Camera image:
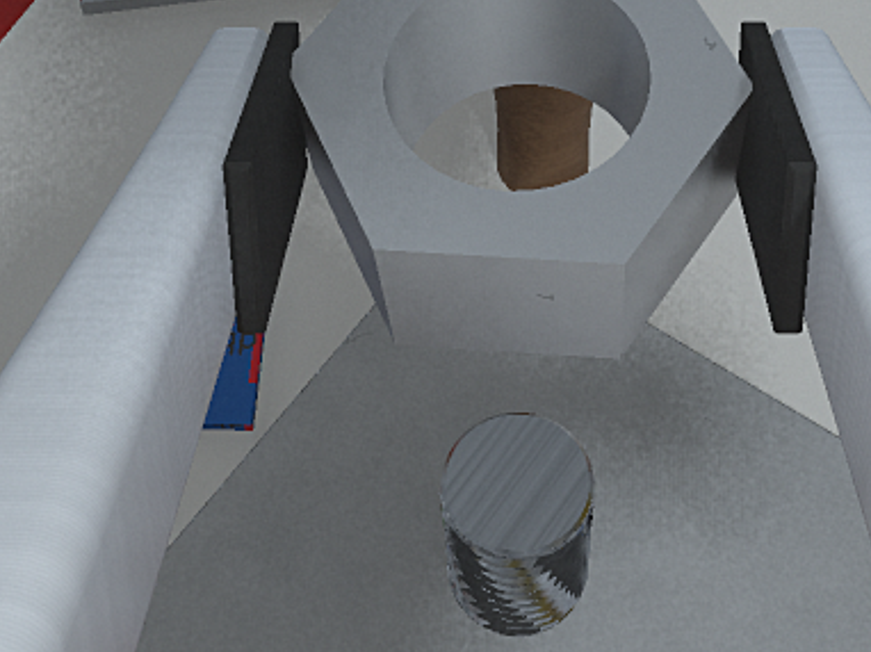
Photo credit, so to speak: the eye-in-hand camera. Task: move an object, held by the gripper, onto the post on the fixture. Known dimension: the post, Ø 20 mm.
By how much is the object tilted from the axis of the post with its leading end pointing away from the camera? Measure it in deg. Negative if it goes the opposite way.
+3

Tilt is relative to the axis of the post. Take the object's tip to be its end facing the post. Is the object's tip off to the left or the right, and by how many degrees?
The right, 2°

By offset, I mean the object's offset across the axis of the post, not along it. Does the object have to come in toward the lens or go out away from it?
out

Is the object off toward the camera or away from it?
toward
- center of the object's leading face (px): (523, 184)
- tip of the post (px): (517, 480)
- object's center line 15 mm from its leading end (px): (517, 89)
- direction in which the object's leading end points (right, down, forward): [0.03, 0.53, 0.85]
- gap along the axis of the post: 73.6 mm
